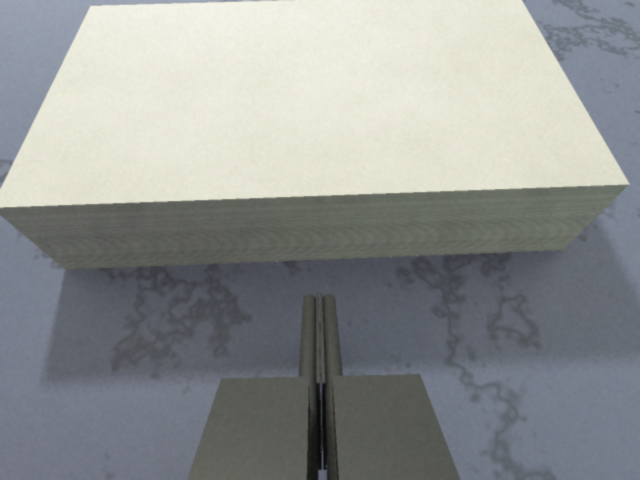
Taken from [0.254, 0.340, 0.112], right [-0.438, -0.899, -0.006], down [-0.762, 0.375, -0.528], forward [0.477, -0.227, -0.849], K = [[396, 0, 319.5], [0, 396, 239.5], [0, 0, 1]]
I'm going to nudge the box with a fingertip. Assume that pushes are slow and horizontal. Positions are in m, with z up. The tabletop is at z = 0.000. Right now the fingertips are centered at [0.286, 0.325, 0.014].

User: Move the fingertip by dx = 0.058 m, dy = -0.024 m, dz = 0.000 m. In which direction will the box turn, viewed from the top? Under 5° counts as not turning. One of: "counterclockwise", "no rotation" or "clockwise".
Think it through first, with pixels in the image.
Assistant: The push goes from [319, 327] to [308, 149].
In the image, it goes mostly up.
The center of mass is at [310, 119]. Projected to the push's height, it's at [311, 125].
The push's line passes through the center of mass.
Pushing up, through the center of mass, slides it with almost no turn.
Answer: no rotation

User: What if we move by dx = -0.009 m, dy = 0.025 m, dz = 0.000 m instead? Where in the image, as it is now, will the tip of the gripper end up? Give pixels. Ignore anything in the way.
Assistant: [239, 406]

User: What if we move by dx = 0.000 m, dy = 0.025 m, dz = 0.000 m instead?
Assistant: [227, 370]
